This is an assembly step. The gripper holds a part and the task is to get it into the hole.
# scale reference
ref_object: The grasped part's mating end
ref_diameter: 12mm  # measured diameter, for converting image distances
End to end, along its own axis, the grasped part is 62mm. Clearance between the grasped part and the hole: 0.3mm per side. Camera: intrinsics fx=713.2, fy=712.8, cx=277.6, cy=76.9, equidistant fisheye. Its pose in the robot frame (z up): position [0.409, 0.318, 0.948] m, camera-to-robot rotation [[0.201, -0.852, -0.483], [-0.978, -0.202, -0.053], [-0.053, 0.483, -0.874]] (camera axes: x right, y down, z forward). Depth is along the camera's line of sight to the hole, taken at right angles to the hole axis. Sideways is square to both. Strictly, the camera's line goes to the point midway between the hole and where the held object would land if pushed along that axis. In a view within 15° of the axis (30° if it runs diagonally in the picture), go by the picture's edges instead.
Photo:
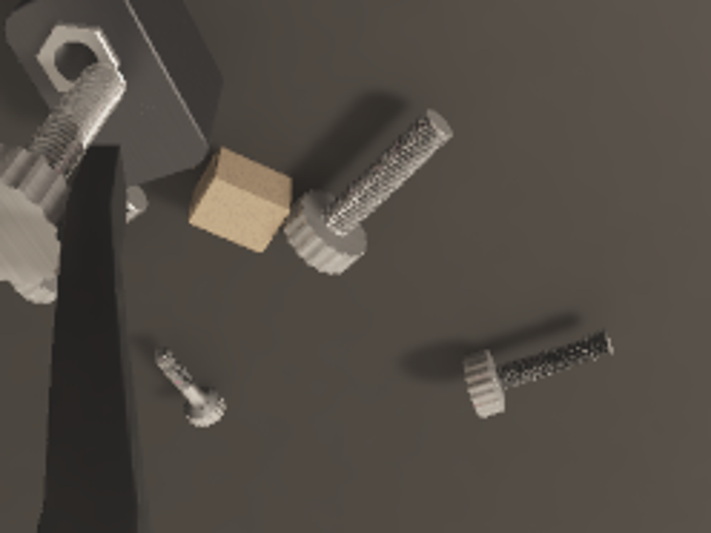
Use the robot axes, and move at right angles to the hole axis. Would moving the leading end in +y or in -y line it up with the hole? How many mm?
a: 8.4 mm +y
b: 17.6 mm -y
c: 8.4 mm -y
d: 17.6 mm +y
a
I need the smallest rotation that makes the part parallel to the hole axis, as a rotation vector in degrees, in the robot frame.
[6, 1, 0]
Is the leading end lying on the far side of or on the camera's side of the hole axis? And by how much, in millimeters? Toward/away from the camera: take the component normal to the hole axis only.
0.1 mm to the far side
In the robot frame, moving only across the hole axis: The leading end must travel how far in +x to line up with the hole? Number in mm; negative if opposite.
3.5
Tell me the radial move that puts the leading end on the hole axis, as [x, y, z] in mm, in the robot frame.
[3.5, 8.4, 0.0]
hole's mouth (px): (76, 62)
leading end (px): (105, 81)
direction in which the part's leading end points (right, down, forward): [0.16, -0.48, 0.87]
